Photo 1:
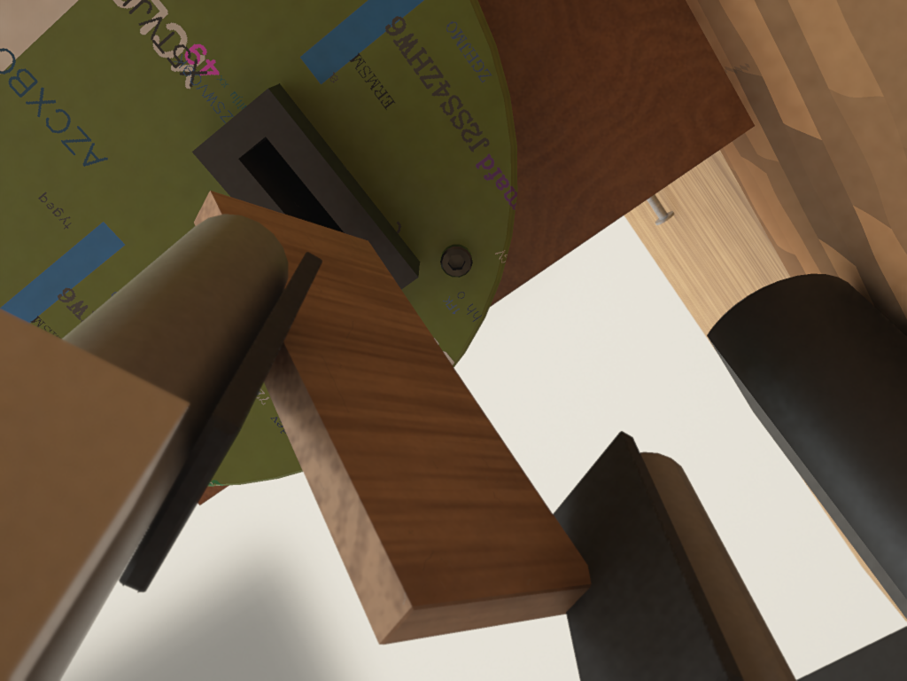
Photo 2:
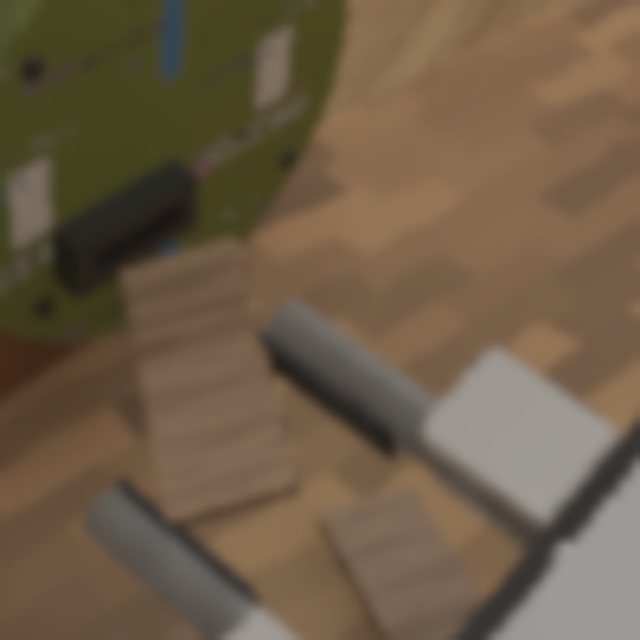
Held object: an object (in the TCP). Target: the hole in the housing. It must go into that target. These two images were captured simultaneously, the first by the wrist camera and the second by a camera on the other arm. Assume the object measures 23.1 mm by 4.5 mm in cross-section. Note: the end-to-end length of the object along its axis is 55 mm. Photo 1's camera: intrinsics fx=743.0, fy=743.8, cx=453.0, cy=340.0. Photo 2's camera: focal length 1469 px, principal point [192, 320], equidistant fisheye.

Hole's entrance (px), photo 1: [309, 216]
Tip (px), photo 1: [287, 231]
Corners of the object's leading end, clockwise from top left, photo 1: [209, 189], [367, 240], [351, 266], [193, 221]
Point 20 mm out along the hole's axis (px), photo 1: [280, 259]
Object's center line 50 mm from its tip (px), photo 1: [474, 561]
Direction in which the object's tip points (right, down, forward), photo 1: [-0.46, -0.65, 0.61]
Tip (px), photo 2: [181, 259]
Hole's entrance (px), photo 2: [139, 237]
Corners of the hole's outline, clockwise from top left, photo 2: [94, 255], [183, 201], [182, 220], [94, 274]
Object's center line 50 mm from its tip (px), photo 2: [229, 483]
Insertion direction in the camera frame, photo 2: [-0.70, -0.52, 0.49]
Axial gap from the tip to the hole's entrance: 10.4 mm
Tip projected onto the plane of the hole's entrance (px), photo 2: [144, 233]
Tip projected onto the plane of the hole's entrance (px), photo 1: [301, 211]
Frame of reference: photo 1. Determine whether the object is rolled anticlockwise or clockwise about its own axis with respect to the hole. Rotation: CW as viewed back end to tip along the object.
Anticlockwise
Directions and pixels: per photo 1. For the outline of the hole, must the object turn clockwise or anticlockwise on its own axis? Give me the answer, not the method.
Clockwise
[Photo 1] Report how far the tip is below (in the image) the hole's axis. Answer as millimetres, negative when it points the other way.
-0.8
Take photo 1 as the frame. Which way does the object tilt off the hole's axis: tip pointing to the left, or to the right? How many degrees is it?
Left, 26°
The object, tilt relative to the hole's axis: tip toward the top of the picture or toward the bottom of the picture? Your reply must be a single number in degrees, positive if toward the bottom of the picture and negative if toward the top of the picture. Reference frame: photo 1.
-21
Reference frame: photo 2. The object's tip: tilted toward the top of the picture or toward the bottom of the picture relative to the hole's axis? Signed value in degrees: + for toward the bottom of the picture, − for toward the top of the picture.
-32
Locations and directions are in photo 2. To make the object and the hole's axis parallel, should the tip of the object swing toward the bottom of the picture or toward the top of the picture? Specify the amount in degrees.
Down, 32°
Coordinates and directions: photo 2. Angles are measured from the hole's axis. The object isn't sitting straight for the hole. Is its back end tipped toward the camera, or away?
Toward
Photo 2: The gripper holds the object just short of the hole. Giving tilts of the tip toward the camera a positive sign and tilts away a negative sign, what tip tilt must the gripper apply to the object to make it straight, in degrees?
+15°
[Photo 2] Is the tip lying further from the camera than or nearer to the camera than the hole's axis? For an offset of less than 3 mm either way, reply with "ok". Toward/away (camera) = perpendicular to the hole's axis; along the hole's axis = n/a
ok
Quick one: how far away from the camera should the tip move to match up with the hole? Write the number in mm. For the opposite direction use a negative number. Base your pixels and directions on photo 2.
-0.4
